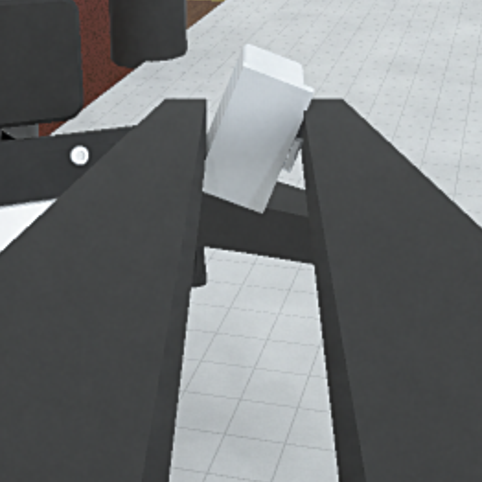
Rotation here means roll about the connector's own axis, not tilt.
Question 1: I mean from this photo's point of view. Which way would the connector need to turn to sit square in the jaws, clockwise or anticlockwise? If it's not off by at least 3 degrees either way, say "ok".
Anticlockwise
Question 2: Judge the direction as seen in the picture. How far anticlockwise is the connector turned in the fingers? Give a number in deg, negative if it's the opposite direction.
-22
